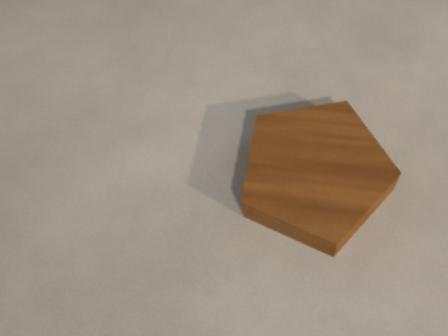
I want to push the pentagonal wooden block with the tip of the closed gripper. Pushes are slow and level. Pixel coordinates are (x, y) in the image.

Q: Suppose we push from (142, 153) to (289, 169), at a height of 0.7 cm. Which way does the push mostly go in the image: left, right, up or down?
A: right

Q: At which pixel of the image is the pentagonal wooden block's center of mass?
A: (315, 172)

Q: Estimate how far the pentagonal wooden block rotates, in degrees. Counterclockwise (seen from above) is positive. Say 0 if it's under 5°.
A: 0
